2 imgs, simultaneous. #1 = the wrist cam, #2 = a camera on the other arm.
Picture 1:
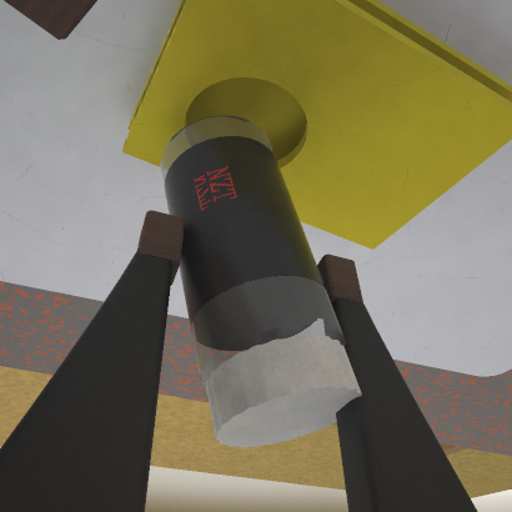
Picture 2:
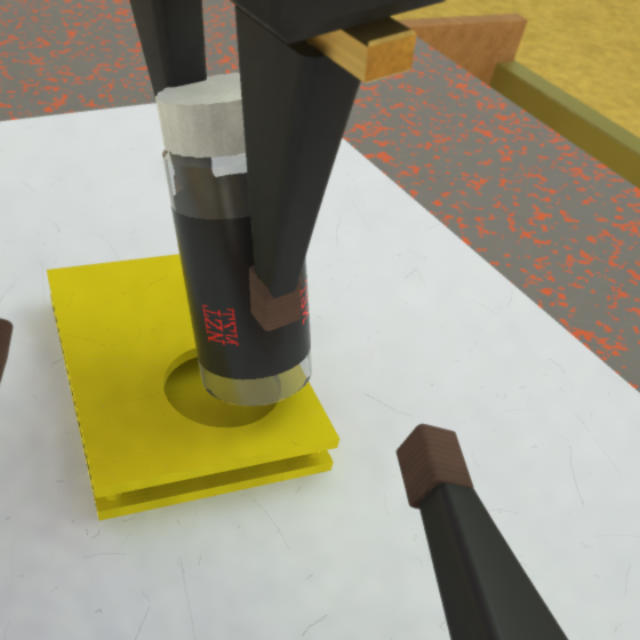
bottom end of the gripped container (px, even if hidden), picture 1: [215, 157]
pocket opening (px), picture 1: [246, 131]
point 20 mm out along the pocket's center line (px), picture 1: [244, 175]
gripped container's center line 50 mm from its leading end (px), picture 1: [251, 284]
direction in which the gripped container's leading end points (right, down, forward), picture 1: [-0.24, -0.79, 0.56]
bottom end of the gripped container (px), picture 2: [257, 377]
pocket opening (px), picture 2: [222, 383]
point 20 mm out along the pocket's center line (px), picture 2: [226, 338]
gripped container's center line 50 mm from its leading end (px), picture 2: [240, 230]
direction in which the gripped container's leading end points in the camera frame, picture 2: [0.11, 0.80, 0.59]
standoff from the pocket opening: 6.3 mm
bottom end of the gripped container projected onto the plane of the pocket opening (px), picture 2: [255, 390]
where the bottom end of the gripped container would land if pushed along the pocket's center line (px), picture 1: [217, 144]
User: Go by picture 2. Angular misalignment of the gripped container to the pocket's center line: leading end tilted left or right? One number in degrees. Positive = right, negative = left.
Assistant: 11.4
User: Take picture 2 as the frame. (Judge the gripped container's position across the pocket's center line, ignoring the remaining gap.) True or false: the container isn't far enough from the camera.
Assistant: True
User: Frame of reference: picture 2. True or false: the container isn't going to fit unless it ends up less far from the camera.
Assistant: False
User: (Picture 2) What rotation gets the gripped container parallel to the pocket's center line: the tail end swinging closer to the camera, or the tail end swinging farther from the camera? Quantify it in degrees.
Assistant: closer, 9.8°
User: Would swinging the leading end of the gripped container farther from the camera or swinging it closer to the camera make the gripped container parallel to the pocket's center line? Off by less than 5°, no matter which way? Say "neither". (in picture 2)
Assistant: farther
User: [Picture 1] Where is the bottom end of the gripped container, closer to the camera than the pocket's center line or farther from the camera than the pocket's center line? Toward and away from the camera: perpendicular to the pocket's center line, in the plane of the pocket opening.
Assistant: farther
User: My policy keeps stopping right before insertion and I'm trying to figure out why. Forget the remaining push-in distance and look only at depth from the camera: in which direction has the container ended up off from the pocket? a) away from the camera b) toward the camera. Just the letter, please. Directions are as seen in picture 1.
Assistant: a
